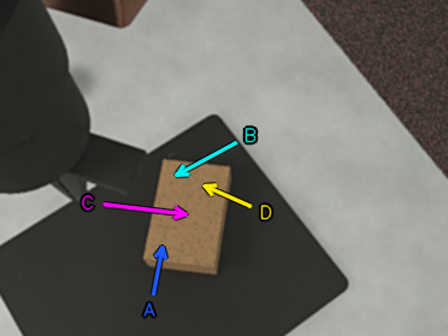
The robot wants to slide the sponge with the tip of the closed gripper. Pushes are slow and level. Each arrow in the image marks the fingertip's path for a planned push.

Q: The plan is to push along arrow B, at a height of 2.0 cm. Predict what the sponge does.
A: It slides, and turns counterclockwise by about 15° (seen from above).

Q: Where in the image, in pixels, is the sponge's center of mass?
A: (189, 216)

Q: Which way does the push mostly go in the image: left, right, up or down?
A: left

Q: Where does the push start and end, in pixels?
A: From (235, 143) to (177, 174)
